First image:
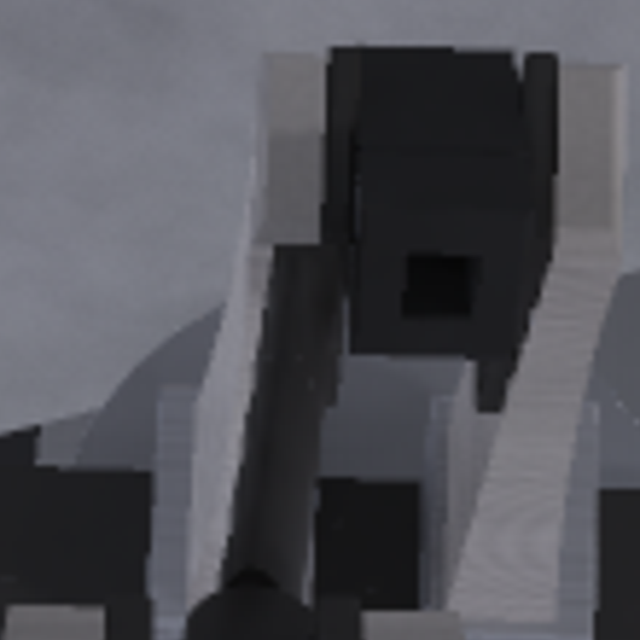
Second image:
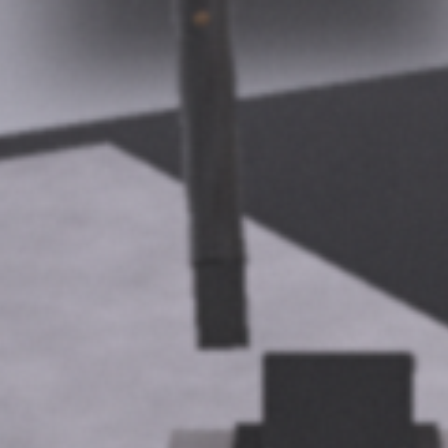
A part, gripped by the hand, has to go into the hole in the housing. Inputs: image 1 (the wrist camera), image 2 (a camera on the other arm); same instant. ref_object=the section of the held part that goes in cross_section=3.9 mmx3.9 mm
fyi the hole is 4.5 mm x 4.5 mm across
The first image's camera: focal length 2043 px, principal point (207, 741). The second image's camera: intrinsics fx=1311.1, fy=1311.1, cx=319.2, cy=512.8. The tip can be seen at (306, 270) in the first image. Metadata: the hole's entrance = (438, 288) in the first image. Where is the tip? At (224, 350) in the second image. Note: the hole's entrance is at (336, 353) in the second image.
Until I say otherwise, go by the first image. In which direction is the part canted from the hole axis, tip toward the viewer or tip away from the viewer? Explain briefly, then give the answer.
If it were straight, the part would be seen about 30° from end-on
It's seen about 32° from end-on
Its back end leans 32 - 30 = 2° away from the viewer, so its tip points toward the viewer
Answer: toward
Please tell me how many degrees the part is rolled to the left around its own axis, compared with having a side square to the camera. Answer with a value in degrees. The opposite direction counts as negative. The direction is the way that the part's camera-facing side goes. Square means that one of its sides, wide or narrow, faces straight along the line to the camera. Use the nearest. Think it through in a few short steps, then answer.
Across its tip, its midline runs from (275, 269) to (337, 270)
Square to the camera, that would run from (275, 266) to (337, 274)
So it's rolled about 8° to the left
Answer: 8
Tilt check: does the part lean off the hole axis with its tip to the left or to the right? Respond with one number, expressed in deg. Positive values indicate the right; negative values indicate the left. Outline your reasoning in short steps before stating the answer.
Tip at (306, 270)
30 mm back along its center line: (262, 582)
If it were straight, that would be at (294, 568)
The difference has a component of 33.0 px to the left
At about 19.29 px/mm, that's 33.0 / 19.29 = 1.7 mm
Its back end leans asin(1.7 / 30) = 3° that way, so its tip points to the right
Answer: 3
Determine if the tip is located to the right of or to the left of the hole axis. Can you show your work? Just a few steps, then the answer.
Tip at (306, 270), hole at (438, 288)
Gap along the axis ≈ 0.3 mm
Pushed straight in, it lands at (306, 267)
Its miss has a component of 132.1 px to the left
Scale that way ≈ 16.04 px/mm
Offset = 132.1 / 16.04 = 8.2 mm
Answer: left
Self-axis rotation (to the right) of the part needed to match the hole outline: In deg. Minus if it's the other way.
3
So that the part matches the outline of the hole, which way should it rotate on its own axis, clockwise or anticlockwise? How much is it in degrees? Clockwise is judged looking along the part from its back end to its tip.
clockwise, 3°
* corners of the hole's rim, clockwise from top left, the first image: (405, 255), (478, 257), (471, 320), (400, 317)
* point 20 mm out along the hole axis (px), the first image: (448, 474)
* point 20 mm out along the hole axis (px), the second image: (337, 74)
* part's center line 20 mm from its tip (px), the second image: (206, 71)
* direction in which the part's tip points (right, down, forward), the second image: [0.05, 0.99, 0.12]
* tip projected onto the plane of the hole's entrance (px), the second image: (224, 354)
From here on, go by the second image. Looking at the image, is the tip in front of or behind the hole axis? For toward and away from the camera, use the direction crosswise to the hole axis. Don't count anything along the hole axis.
behind
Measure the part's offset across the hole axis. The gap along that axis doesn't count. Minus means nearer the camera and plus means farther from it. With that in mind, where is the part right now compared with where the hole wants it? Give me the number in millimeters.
+1.3 mm
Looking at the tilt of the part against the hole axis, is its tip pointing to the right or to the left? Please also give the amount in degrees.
right, 3°
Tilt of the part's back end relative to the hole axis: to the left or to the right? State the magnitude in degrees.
left, 3°
